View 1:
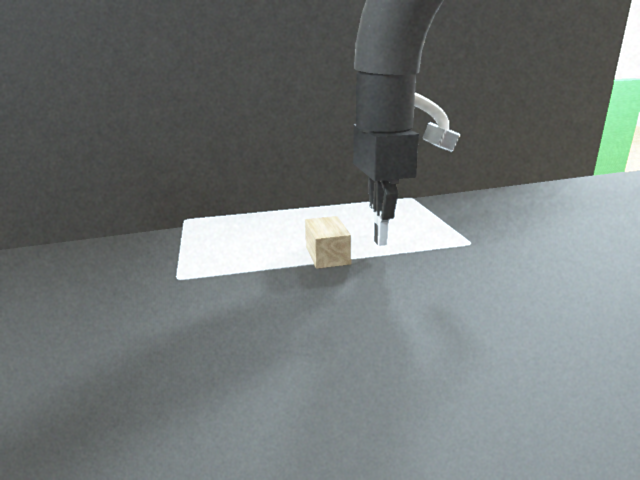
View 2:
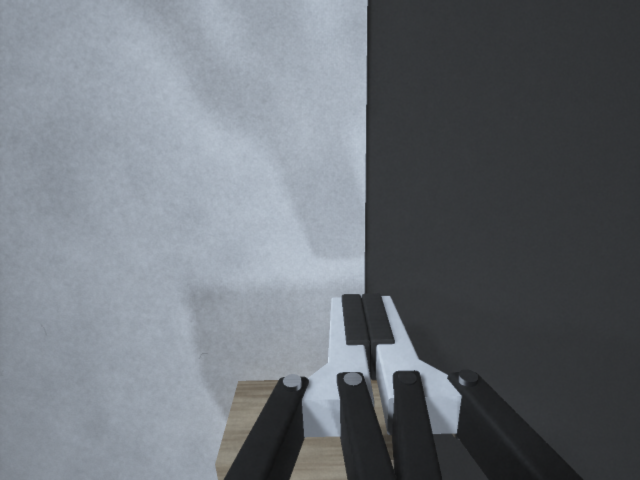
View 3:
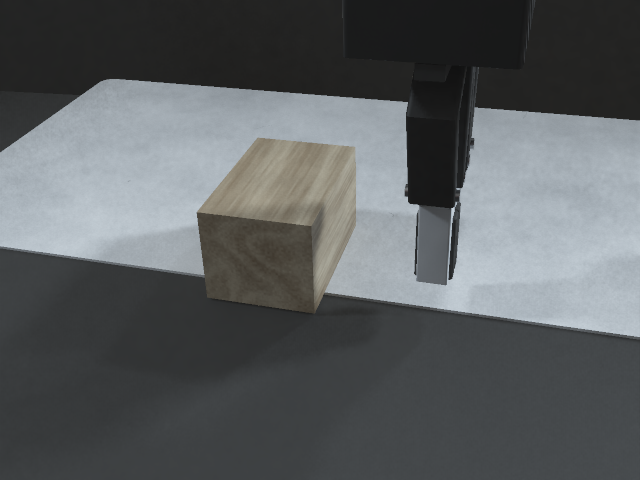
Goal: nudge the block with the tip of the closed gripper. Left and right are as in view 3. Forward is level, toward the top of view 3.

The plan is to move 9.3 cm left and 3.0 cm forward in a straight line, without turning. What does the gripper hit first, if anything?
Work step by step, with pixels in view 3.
Path of the gripper's tip: (435, 268) to (213, 234)
Height above the table: 1.7 cm to 1.7 cm
After 3.8 cm, a finger hits the block at (324, 202).
Answer: The block
